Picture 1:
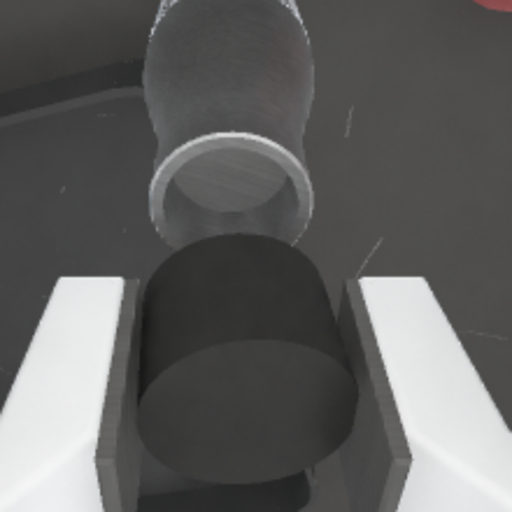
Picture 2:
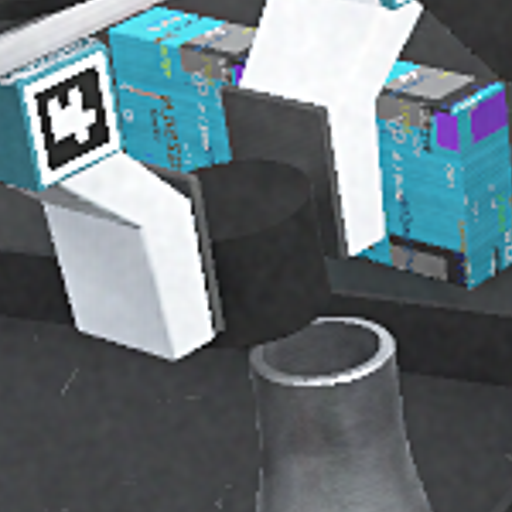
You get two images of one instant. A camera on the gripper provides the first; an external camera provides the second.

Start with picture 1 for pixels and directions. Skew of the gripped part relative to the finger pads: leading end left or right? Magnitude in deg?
left, 3°
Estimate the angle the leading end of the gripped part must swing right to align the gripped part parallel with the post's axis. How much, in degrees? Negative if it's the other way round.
5
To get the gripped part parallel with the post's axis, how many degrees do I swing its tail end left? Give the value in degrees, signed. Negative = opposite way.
5
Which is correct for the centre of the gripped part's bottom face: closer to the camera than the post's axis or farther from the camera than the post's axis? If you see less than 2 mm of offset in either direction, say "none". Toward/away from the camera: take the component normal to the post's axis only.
farther
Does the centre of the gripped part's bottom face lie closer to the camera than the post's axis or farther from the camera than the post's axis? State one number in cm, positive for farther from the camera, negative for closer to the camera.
1.50
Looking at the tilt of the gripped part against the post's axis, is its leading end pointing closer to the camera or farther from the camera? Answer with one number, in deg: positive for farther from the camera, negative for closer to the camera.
0
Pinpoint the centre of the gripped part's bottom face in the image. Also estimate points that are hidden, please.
(234, 305)
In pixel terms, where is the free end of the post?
(230, 207)
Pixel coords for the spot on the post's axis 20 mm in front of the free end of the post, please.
(232, 306)
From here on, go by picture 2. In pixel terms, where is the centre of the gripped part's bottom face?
(248, 306)
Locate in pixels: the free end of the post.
(321, 348)
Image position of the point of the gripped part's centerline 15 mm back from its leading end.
(231, 225)
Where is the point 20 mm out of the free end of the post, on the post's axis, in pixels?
(307, 235)
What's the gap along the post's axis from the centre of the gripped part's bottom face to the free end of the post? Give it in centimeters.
0.40 cm
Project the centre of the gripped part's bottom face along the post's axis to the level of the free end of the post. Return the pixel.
(251, 328)
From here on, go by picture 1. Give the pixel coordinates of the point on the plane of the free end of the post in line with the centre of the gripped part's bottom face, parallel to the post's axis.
(233, 287)
